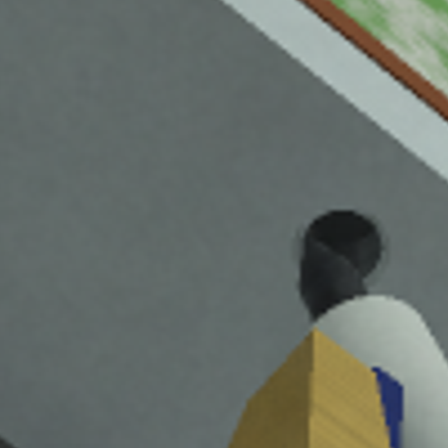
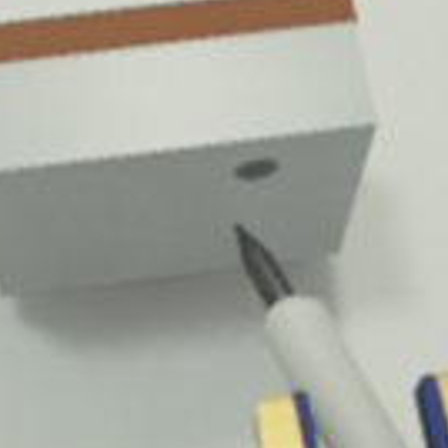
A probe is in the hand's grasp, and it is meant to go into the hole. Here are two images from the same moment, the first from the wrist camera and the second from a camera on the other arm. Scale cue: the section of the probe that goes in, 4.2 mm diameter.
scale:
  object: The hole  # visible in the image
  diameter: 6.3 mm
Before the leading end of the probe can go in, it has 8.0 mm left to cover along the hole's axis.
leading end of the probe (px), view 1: [307, 239]
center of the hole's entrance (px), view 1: [341, 250]
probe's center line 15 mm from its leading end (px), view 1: [361, 349]
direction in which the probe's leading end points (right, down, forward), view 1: [-0.29, -0.48, 0.83]
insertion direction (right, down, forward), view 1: [0.00, -0.39, 0.92]
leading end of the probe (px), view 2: [236, 224]
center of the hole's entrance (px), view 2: [257, 173]
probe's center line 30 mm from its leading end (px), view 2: [347, 414]
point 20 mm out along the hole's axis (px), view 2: [283, 309]
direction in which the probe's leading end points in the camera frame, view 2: [-0.43, -0.80, 0.42]
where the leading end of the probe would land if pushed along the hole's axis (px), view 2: [226, 170]
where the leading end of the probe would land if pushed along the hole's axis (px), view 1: [313, 200]
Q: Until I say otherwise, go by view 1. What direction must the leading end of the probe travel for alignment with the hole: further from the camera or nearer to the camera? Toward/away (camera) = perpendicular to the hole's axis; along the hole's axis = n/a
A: further
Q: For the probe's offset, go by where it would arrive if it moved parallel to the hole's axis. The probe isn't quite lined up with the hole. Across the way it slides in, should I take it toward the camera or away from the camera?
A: away
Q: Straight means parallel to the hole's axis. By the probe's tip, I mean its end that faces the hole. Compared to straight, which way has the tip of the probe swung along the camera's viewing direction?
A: Toward the camera
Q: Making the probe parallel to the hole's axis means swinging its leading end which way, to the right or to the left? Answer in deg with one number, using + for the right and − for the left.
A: +18
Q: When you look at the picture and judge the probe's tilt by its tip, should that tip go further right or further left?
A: The tip should go further right.
